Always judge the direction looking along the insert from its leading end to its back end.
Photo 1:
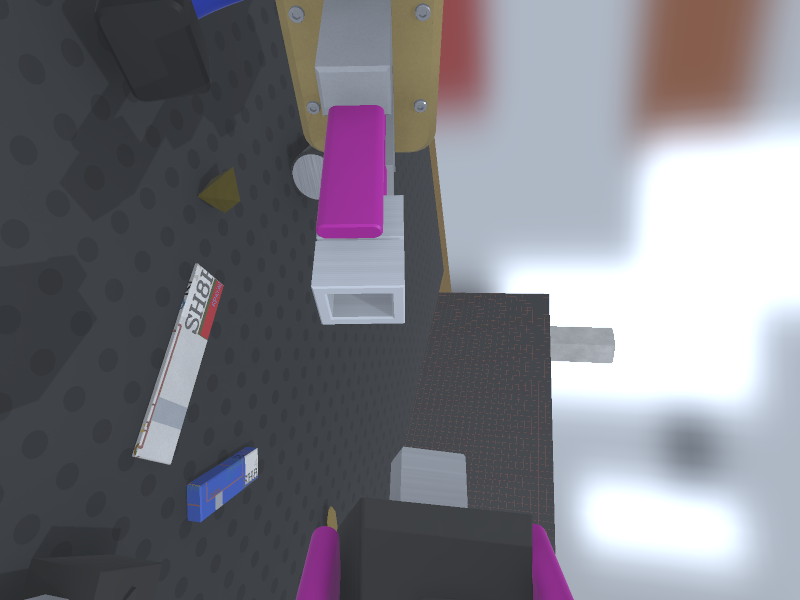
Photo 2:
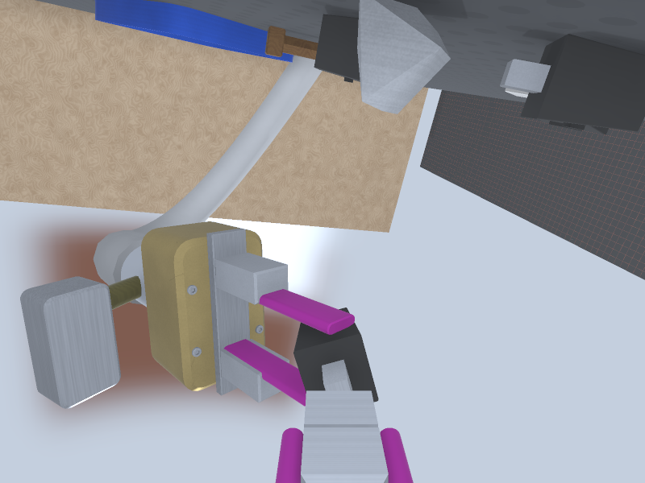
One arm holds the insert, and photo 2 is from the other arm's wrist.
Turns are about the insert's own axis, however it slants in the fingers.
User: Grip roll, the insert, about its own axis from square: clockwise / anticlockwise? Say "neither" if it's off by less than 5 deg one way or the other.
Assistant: Anticlockwise
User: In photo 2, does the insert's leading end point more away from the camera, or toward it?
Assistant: Toward
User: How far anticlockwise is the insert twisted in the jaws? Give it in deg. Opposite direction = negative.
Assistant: 15
